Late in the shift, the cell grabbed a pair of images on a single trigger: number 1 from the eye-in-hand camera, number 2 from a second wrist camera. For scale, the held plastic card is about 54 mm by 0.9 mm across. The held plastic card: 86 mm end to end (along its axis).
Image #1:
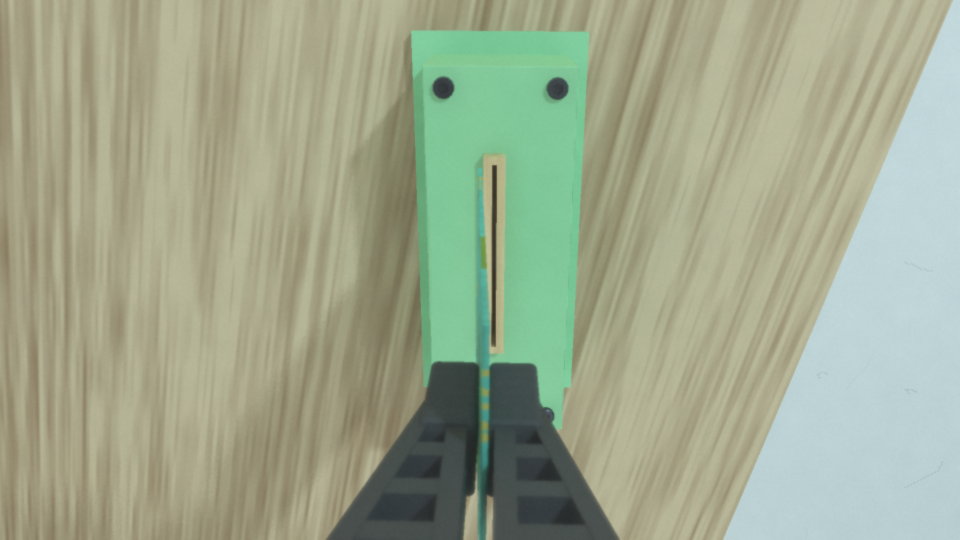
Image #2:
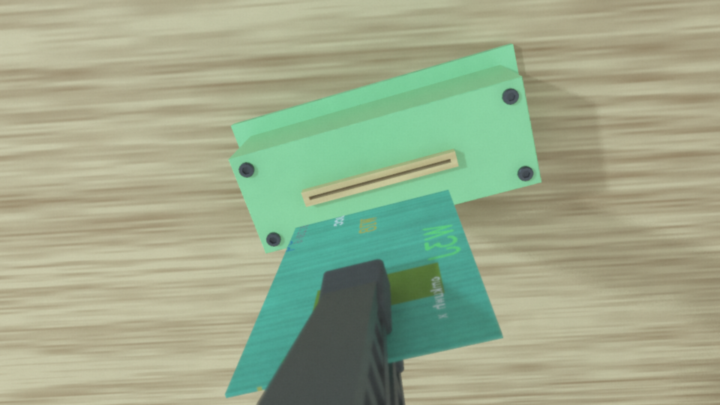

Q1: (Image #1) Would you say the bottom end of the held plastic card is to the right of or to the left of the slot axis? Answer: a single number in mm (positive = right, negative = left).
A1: -4.0
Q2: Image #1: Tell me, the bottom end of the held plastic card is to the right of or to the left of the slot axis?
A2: left
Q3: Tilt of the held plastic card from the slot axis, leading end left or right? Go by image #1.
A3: left
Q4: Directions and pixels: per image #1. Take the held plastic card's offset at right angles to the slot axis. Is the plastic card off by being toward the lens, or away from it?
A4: Toward the lens, 3.7 mm.
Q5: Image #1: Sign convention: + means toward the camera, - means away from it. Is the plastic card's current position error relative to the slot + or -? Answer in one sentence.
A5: The error is +.
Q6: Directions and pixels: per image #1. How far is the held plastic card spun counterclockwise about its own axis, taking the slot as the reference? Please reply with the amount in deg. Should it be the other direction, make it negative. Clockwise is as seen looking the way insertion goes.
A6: -1
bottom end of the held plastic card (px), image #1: x=478, y=271
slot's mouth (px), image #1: x=493, y=260
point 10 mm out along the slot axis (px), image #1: x=493, y=273
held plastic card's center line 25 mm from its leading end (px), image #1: x=479, y=313
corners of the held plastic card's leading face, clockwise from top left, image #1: x=477, y=173, x=481, y=173, x=479, y=360, x=476, y=360
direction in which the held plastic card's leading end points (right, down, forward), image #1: [-0.03, -0.36, 0.93]
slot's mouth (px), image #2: x=378, y=179
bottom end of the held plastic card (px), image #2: x=371, y=209
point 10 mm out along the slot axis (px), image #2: x=378, y=188
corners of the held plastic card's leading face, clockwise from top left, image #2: x=299, y=226, x=444, y=190, x=445, y=192, x=300, y=228
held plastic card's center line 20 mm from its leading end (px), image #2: x=369, y=232
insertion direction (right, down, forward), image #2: [0.01, -0.35, 0.93]
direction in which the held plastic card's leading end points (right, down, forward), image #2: [0.02, -0.33, 0.94]
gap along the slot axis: 18.2 mm
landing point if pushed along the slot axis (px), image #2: x=371, y=191
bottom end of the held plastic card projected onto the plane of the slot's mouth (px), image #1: x=480, y=247
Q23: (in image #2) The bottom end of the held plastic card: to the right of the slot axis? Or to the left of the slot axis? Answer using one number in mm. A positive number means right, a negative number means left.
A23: -2.5
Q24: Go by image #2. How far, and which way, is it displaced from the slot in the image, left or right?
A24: 2.5 mm left
